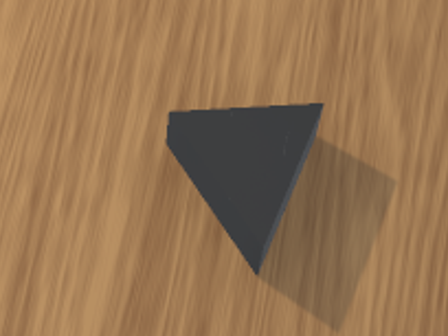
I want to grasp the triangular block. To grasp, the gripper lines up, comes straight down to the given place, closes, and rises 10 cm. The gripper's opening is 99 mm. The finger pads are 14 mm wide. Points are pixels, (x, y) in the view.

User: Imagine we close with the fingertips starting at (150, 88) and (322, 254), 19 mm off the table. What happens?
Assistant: It's held firmly, and lifts cleanly.
